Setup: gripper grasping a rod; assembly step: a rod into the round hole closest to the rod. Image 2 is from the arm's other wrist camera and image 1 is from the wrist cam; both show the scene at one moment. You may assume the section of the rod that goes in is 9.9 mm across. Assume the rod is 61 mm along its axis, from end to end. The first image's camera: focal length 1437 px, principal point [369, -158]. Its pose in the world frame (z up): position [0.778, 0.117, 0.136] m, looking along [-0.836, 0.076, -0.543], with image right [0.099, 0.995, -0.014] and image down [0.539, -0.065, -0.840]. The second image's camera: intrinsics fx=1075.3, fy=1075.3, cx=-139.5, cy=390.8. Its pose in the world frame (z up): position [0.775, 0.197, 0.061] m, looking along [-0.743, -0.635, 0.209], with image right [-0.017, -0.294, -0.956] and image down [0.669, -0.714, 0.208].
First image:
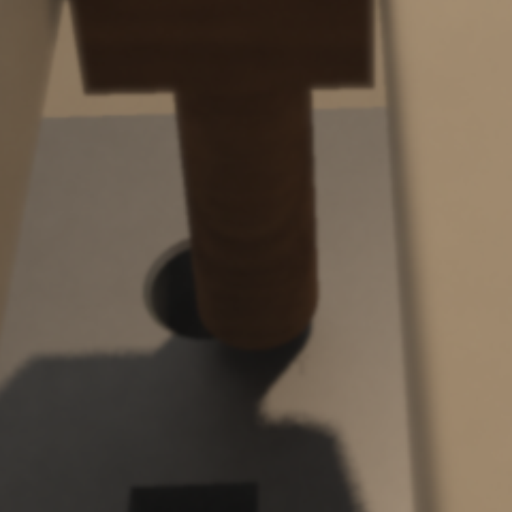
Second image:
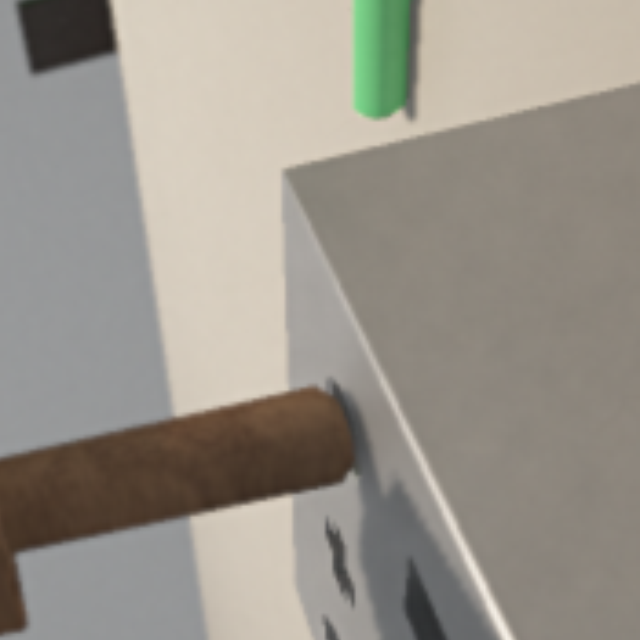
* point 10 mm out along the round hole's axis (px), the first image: [201, 201]
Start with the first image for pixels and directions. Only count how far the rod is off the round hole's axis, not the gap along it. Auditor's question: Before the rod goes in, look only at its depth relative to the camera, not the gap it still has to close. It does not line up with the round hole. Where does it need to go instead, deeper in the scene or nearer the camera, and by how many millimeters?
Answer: Deeper in the scene, 4 mm
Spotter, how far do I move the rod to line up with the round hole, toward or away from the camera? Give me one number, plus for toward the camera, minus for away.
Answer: -4 mm
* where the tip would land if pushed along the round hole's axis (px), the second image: [354, 429]
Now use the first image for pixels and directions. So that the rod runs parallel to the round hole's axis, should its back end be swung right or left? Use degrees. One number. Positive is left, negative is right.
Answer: 0
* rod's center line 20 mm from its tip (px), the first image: [246, 139]
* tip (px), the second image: [339, 431]
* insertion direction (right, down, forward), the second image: [0.96, -0.21, -0.21]
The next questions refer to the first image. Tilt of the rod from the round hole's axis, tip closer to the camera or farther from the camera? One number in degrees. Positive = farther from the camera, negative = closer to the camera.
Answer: +3
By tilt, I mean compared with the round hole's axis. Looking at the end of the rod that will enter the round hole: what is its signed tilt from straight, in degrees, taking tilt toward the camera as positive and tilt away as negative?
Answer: -3°
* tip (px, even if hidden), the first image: [258, 306]
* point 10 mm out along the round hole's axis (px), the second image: [241, 449]
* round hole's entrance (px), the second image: [341, 430]
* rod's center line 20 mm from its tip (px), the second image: [134, 477]
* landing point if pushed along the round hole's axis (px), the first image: [259, 317]
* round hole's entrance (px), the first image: [210, 284]
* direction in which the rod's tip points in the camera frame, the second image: [0.96, -0.24, -0.17]
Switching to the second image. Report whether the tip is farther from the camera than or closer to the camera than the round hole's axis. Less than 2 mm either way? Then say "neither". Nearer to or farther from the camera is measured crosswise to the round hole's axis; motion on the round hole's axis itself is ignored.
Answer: closer
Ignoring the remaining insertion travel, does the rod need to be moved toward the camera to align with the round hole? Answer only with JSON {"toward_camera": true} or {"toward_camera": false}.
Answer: {"toward_camera": false}
